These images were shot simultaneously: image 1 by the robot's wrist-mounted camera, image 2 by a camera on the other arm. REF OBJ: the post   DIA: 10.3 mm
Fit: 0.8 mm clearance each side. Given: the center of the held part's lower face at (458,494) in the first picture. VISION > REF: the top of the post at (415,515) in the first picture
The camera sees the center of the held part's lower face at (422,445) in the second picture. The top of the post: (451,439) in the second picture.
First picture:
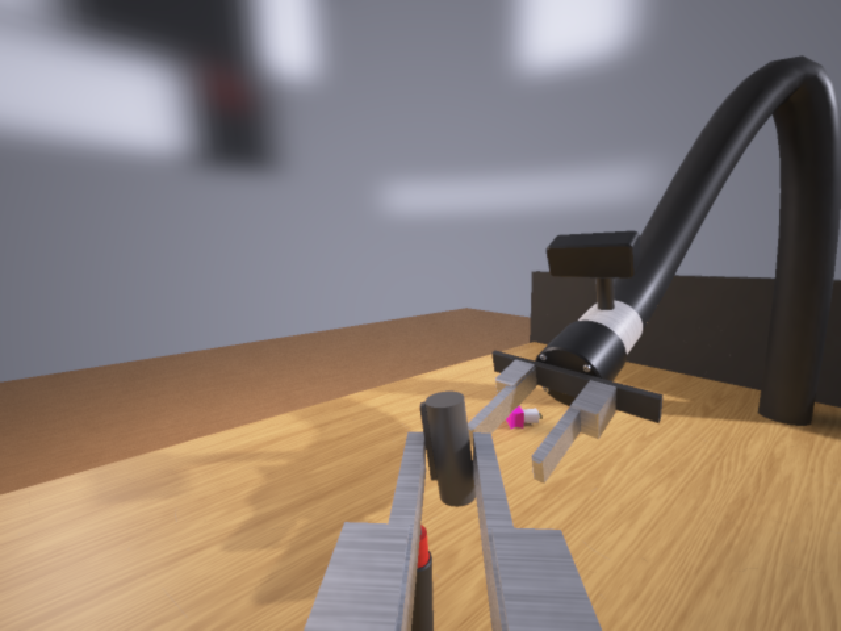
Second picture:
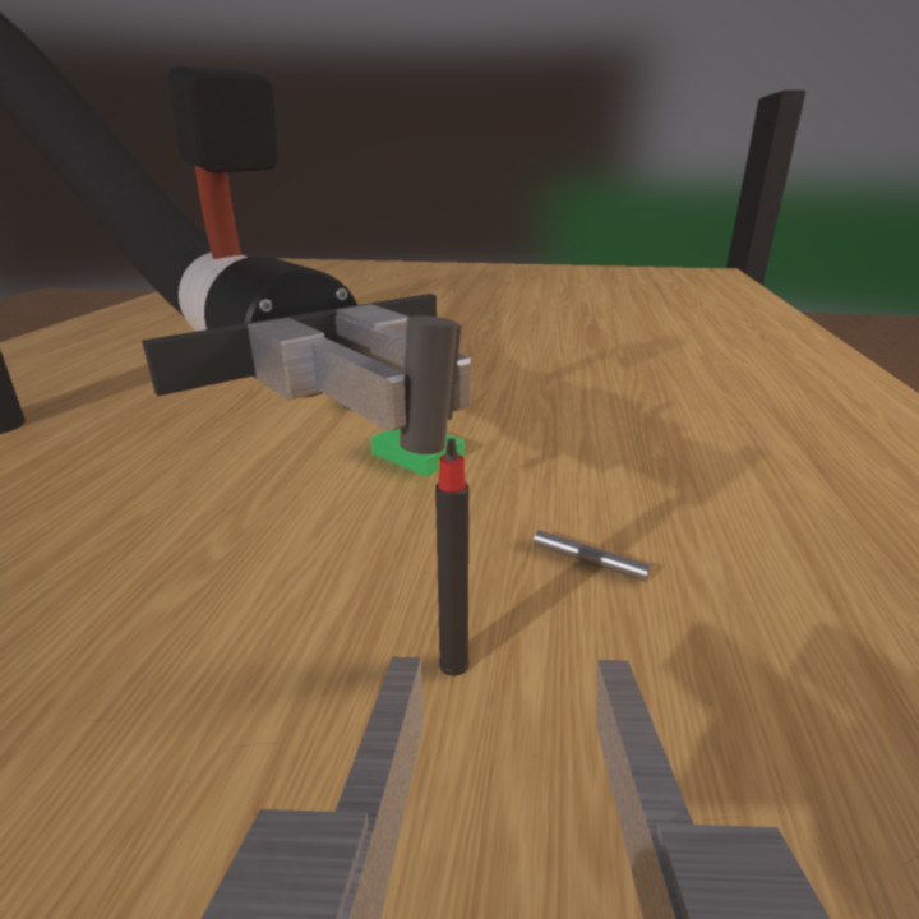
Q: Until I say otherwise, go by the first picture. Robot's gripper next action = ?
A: Swing the held part's top 6.9° to the right, pivoting on its bottom. Shift the held part 18 mm to the left and 6 mm toward the viewer. Then slide it straight on.
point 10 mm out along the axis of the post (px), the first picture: (414,493)
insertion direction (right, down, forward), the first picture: [0.03, 0.98, 0.18]
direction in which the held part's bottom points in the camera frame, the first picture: [0.15, 0.98, 0.15]
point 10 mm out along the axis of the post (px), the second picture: (451,414)
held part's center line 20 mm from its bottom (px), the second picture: (426,388)
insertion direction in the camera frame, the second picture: [0.00, 0.89, 0.45]
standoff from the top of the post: 5 mm
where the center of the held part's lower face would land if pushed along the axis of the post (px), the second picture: (422,459)
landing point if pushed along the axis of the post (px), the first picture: (458,505)

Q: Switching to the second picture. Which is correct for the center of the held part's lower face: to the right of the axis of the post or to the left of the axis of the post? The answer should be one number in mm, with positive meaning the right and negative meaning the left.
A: -10
